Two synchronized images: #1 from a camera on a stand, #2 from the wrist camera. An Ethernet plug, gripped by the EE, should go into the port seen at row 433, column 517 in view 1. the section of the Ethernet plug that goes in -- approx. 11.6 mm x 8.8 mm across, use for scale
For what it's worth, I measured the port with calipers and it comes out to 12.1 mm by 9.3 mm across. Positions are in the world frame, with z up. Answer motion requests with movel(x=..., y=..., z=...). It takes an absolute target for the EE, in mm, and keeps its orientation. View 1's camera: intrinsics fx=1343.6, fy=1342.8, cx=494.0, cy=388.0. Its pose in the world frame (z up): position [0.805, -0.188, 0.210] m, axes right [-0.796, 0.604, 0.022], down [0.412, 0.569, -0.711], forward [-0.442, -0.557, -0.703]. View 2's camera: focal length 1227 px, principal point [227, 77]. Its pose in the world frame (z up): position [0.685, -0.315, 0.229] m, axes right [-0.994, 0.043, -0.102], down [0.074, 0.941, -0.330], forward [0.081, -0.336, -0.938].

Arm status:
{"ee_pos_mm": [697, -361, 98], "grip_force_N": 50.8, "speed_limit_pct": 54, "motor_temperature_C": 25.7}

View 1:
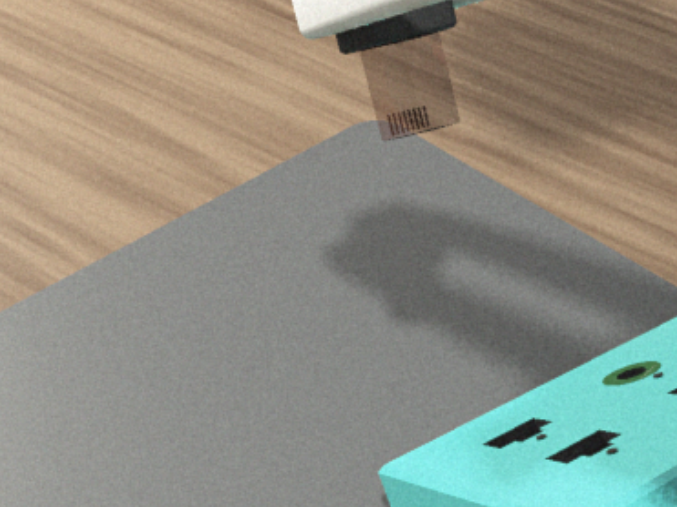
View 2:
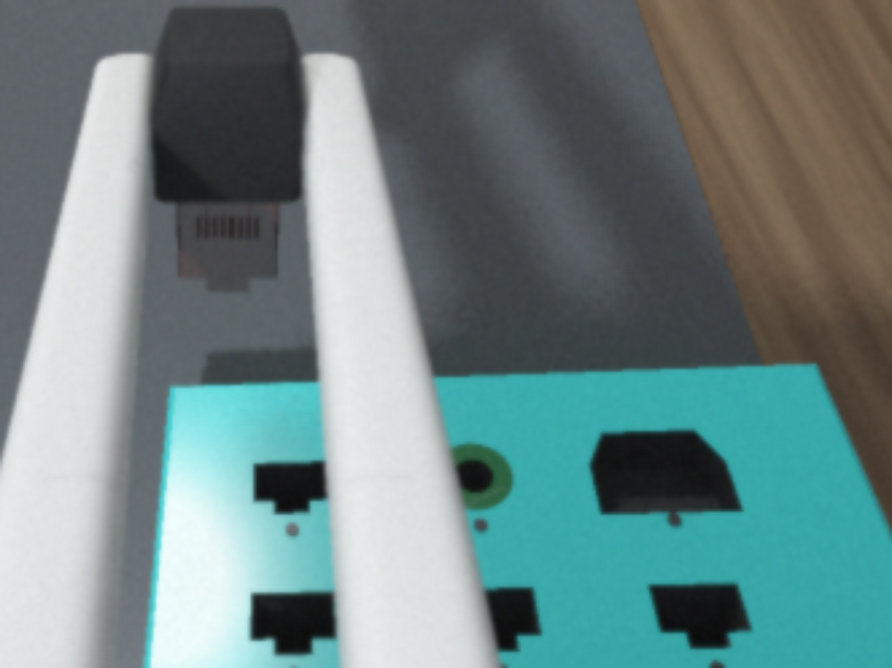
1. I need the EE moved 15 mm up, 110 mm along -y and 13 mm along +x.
movel(x=710, y=-471, z=113)

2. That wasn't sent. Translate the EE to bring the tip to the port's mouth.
movel(x=694, y=-337, z=44)
